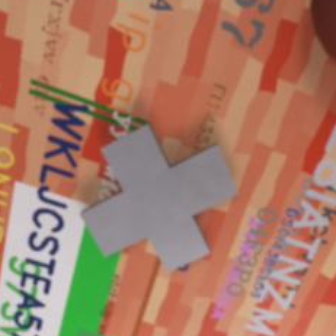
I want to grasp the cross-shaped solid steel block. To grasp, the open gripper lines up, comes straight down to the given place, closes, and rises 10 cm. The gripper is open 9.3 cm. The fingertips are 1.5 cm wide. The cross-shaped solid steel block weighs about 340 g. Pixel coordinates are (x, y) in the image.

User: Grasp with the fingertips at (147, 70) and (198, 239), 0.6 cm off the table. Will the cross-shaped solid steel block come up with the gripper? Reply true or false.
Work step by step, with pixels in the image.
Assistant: Way in: a finger hits the cross-shaped solid steel block at (205, 243).
Answer: false
